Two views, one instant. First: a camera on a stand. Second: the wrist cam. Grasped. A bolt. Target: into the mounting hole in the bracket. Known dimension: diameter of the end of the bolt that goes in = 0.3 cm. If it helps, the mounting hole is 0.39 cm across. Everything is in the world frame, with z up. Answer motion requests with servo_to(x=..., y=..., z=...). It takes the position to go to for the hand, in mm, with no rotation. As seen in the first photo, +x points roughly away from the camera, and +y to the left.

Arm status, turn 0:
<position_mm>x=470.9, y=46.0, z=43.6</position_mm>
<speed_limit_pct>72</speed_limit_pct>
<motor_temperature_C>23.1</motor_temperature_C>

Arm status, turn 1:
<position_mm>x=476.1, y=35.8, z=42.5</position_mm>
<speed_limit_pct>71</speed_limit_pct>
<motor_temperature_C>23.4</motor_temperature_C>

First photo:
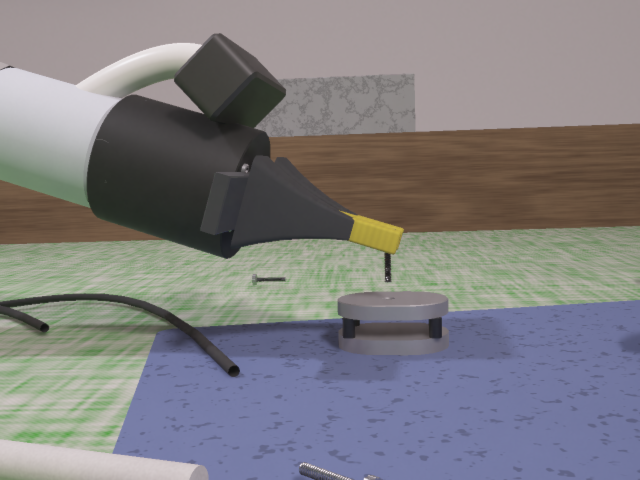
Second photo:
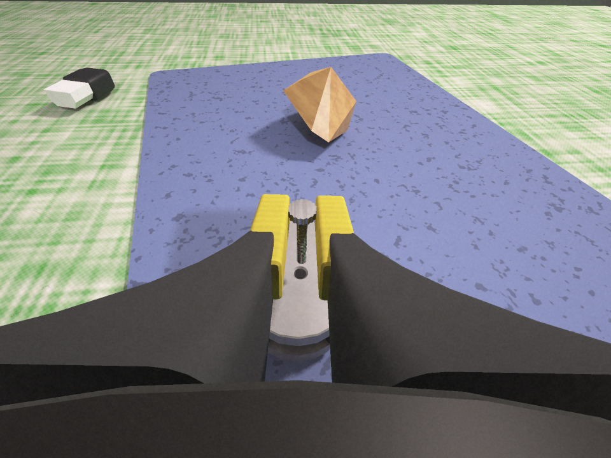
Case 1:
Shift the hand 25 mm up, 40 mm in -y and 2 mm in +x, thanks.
servo_to(x=478.1, y=-4.2, z=67.5)
